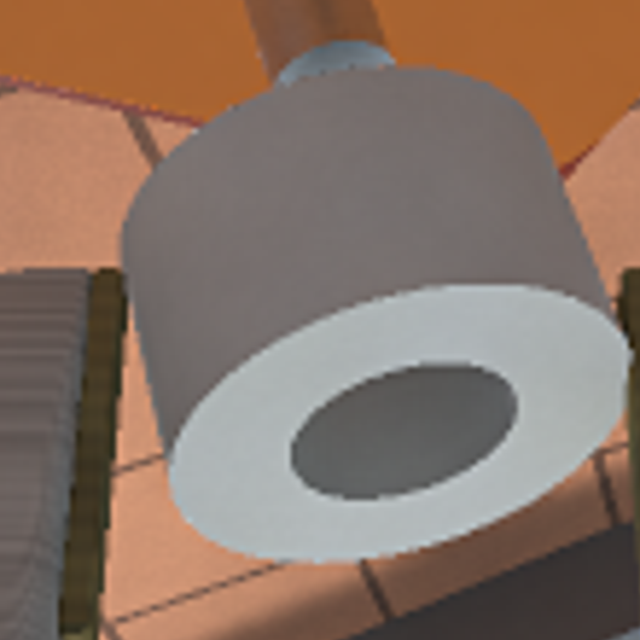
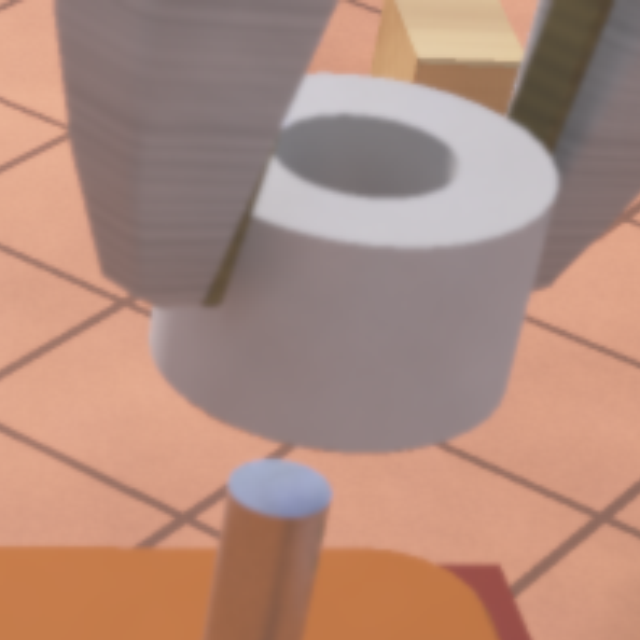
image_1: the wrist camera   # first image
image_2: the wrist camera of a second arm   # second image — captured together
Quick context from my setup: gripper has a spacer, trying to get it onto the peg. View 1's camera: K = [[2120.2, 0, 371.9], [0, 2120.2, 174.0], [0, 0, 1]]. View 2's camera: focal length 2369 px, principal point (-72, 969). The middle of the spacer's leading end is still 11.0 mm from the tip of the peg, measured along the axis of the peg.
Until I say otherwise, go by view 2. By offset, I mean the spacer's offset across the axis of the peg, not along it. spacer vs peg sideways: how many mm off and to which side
1.8 mm, right
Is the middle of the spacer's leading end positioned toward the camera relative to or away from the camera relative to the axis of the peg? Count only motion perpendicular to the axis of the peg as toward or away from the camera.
away
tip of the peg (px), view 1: (335, 85)
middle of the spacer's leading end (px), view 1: (337, 216)
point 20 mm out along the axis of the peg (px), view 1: (413, 319)
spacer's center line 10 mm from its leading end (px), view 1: (376, 340)
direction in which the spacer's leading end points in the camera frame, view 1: [-0.25, -0.75, 0.61]
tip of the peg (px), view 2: (280, 487)
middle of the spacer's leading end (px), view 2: (326, 359)
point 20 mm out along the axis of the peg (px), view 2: (321, 262)
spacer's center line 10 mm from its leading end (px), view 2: (349, 241)
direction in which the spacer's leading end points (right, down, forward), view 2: [-0.05, 0.72, 0.70]
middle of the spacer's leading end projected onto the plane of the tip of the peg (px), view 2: (303, 478)
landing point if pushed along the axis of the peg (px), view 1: (297, 91)
